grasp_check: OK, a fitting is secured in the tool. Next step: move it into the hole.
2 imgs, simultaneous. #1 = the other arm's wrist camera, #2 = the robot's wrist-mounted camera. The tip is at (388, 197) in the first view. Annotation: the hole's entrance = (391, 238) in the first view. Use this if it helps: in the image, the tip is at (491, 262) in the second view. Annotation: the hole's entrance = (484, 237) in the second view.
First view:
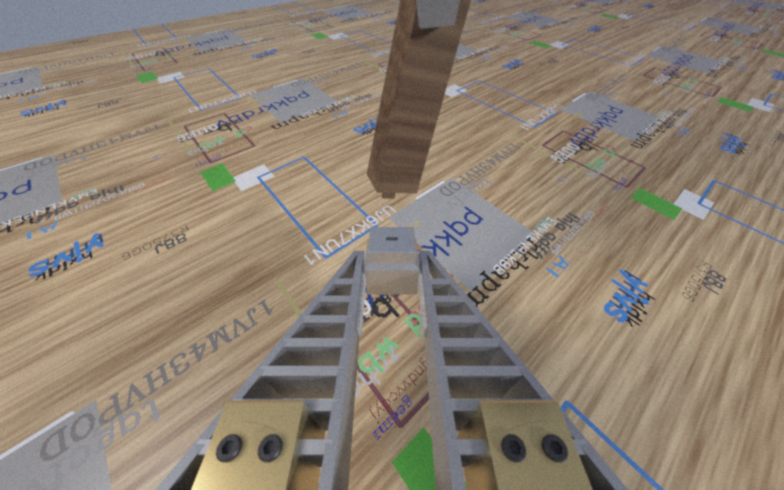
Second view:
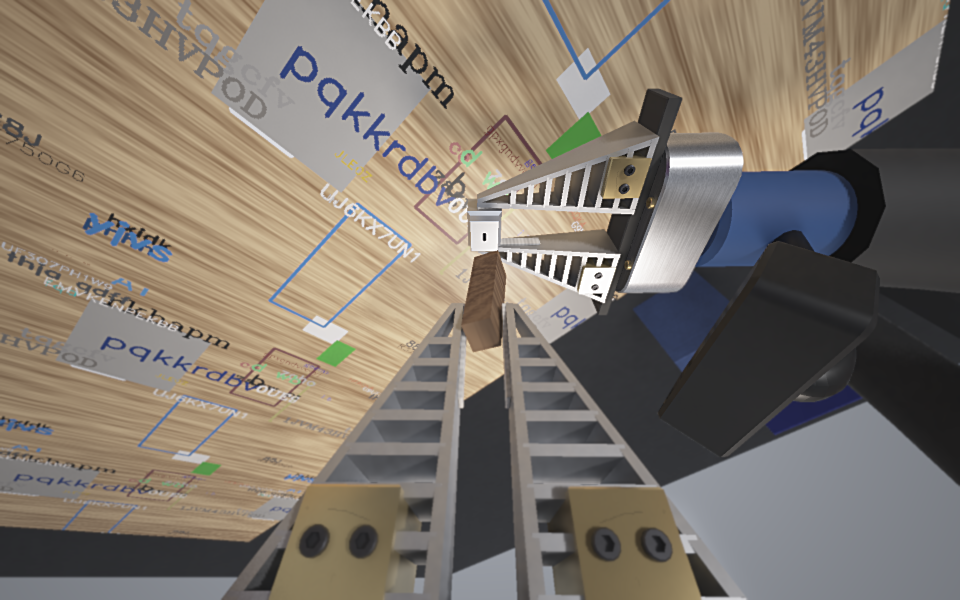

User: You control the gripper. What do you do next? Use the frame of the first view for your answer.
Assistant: Swing the fitting's rear end 12 deg left and 4 deg to the near side, pivoting on its tip. Turn it 19 deg clockwise, as seen from its rear end. Move the fitting 1 mm right and 3 mm to the far side. Then guide it straight in.

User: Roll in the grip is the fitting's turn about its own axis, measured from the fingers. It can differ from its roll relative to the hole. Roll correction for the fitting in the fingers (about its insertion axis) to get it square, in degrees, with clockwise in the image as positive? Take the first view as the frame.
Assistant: 19°

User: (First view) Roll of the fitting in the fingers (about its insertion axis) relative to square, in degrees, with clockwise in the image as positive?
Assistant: -19°

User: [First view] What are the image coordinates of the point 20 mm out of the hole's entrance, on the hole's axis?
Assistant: (391, 190)

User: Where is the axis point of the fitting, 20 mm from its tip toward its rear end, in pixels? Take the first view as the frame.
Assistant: (403, 130)

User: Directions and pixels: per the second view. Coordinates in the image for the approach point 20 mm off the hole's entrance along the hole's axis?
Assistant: (484, 260)

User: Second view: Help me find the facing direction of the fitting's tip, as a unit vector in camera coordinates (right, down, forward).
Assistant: [0.08, -0.49, 0.87]

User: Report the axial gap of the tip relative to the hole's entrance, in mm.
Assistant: 19

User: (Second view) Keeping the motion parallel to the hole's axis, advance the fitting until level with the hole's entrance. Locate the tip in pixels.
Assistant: (490, 239)

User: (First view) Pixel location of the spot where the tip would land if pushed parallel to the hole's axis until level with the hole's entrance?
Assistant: (388, 244)
